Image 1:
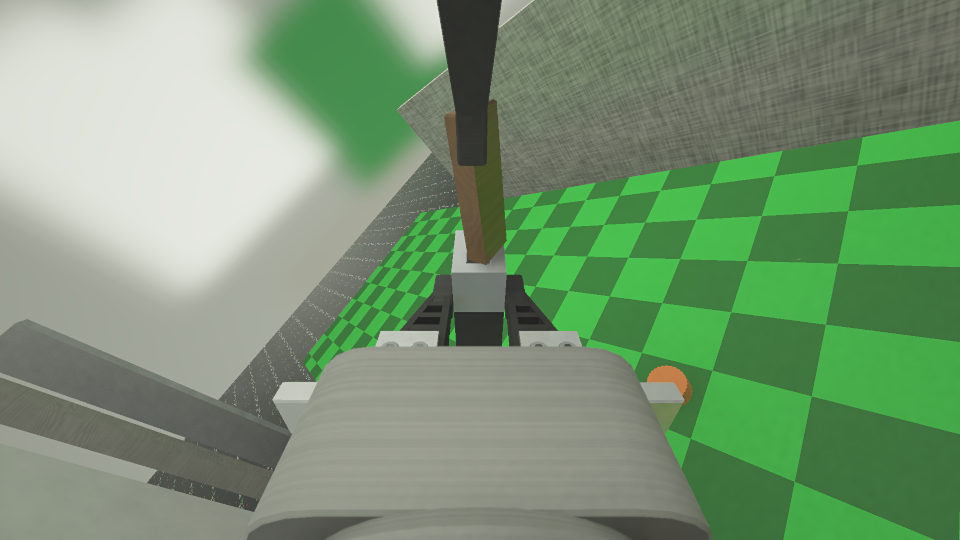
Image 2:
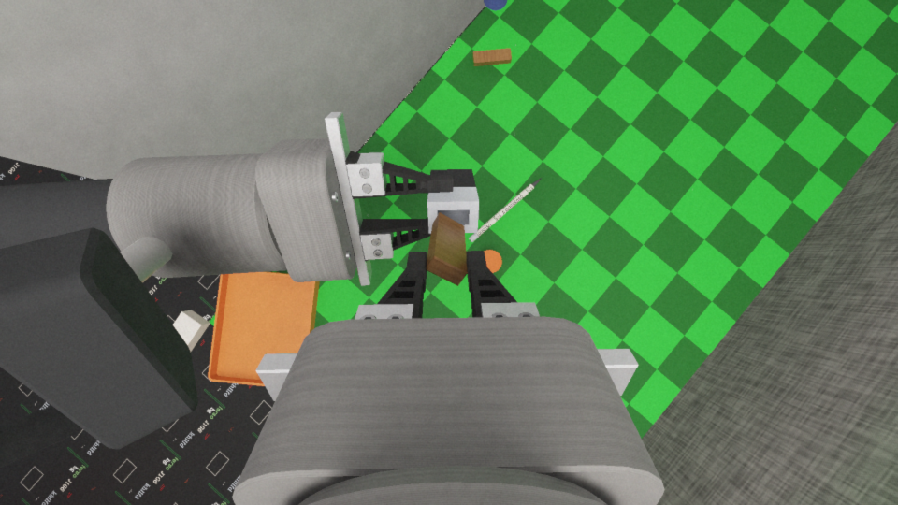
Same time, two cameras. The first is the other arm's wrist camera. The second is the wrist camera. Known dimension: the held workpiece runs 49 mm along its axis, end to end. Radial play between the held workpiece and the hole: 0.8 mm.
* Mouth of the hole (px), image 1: x=479, y=249
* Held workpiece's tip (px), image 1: x=488, y=251
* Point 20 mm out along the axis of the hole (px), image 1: x=479, y=200
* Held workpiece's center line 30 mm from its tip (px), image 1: x=478, y=173
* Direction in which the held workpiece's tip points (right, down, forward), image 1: [0.11, 0.76, 0.64]
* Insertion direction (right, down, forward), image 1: [0.00, 0.78, 0.62]
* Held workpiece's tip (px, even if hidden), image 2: x=448, y=224
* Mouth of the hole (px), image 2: x=453, y=217
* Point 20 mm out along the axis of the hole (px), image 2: x=454, y=237
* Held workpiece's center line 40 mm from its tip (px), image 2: x=446, y=260
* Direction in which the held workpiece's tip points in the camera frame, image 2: [0.02, -0.47, 0.88]
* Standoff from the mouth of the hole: 1.0 mm
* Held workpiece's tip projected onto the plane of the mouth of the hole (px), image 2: x=448, y=223
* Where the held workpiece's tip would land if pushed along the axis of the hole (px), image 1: x=488, y=253
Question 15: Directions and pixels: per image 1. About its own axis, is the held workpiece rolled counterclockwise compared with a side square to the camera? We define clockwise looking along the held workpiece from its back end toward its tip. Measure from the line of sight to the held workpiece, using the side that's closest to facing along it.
No
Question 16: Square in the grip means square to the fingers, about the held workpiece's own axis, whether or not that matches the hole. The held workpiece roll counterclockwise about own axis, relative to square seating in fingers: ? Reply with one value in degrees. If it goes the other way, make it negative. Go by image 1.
-30.8
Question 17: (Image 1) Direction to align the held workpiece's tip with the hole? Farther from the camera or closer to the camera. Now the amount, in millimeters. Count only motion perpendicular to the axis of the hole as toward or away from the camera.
Farther, 2.5 mm
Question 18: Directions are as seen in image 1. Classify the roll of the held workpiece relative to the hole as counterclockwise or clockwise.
Clockwise
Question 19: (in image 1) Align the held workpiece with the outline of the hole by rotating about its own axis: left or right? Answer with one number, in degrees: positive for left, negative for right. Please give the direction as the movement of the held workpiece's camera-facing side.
-30.7
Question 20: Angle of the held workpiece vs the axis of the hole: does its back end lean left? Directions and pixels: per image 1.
Yes
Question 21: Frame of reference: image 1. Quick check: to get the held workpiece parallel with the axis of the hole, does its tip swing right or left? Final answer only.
Left
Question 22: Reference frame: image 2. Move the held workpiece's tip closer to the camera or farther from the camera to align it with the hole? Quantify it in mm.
Closer, 3.2 mm
